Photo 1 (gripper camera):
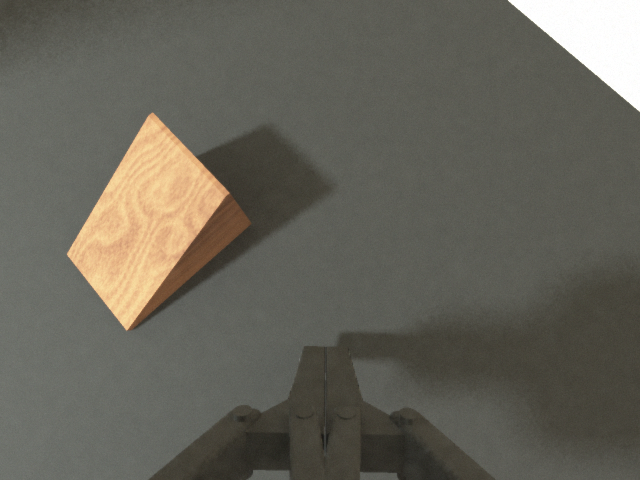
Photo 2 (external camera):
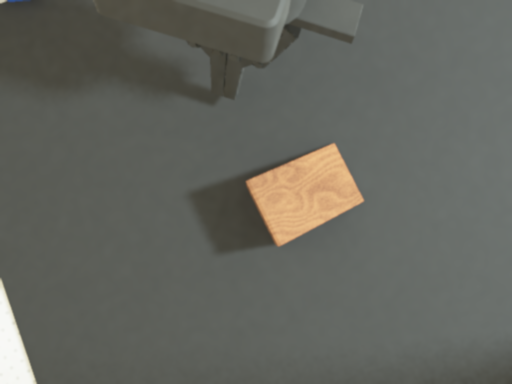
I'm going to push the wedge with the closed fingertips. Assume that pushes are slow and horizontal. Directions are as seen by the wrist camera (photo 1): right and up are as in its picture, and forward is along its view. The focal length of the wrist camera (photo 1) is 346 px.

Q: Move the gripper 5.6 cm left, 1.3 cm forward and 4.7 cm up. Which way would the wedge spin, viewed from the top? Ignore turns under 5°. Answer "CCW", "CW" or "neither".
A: neither

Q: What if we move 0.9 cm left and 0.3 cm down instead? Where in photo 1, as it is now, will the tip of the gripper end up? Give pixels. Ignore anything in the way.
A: (300, 366)

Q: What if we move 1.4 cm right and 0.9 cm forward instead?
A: (359, 350)
